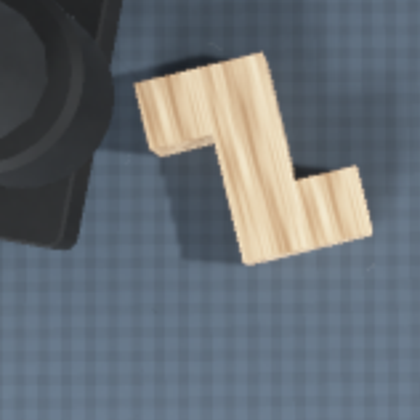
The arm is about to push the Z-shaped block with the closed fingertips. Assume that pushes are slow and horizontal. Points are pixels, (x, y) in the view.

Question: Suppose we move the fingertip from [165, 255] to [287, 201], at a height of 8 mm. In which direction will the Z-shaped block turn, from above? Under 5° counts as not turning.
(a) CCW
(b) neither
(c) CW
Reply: a
